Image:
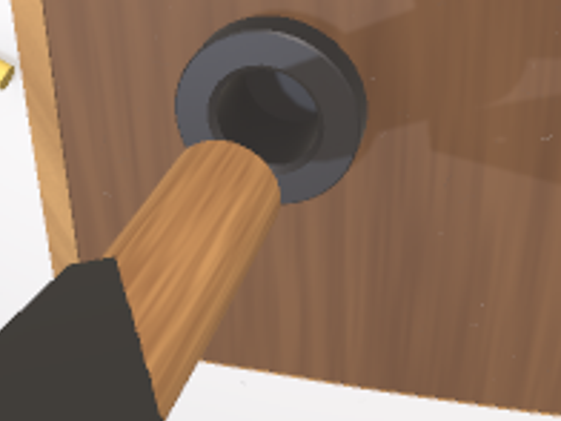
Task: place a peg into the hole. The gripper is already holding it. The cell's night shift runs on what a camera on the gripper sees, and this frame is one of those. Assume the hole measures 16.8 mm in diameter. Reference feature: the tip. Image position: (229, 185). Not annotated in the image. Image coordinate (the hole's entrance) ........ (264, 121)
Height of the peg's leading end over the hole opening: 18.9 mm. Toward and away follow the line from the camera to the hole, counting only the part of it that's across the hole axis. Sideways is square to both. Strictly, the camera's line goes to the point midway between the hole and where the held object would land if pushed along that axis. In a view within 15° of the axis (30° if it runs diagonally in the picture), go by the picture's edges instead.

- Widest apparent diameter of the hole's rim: 106 px
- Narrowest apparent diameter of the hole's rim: 91 px
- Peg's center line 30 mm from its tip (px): (148, 308)
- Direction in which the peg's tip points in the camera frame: [0.40, -0.47, 0.79]
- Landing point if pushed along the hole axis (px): (264, 127)
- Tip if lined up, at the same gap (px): (229, 178)
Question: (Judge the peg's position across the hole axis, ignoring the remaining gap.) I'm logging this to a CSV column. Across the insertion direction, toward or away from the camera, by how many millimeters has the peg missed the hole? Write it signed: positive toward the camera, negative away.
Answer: -1.0
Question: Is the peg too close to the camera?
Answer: No.
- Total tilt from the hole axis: 1 degree
